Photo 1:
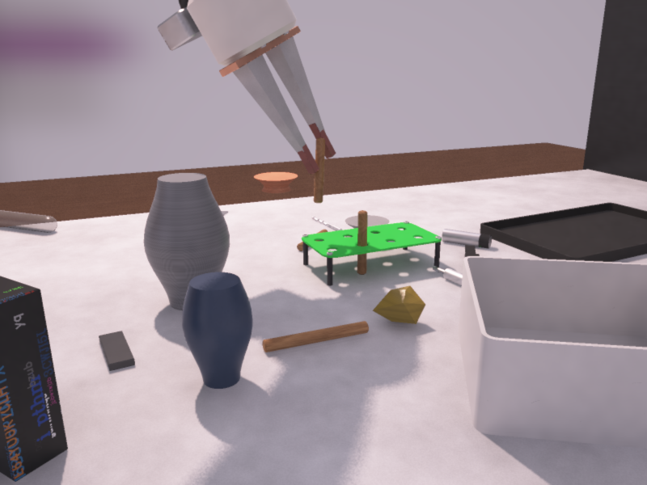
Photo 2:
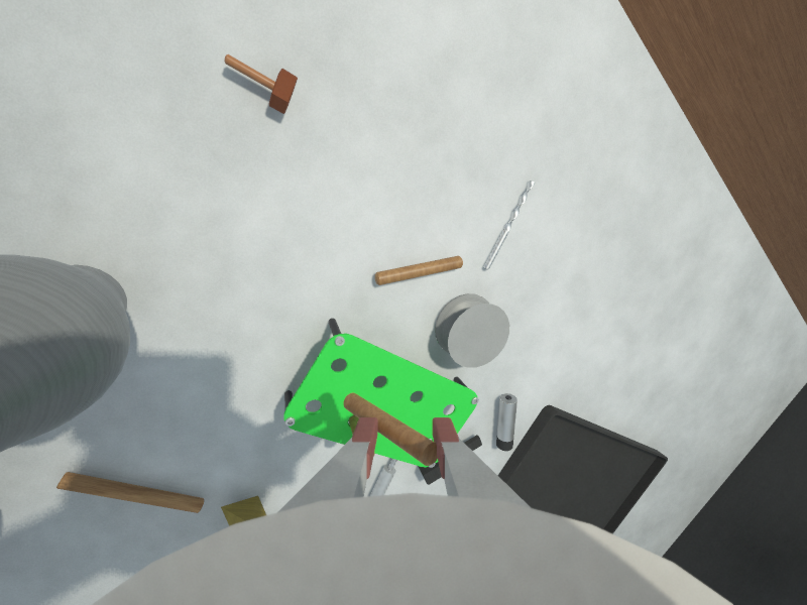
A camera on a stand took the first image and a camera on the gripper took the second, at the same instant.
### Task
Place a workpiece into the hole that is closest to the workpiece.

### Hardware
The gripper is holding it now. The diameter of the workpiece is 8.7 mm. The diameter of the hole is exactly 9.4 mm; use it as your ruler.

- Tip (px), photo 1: (318, 202)
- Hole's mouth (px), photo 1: (319, 239)
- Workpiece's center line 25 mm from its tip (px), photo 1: (319, 175)
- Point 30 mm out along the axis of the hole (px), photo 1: (319, 208)
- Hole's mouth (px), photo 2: (339, 366)
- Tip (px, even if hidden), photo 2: (349, 400)
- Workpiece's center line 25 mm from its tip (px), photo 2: (378, 419)
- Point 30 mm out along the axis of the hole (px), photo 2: (348, 395)
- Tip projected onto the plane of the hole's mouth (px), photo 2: (338, 365)
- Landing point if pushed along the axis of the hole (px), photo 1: (318, 239)
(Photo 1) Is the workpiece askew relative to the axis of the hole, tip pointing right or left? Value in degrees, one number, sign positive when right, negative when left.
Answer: -3
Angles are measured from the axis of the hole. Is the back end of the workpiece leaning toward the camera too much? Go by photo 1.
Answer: No
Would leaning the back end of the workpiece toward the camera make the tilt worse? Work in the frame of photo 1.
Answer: No
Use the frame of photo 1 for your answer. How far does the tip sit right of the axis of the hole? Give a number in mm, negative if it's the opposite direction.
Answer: -0.8
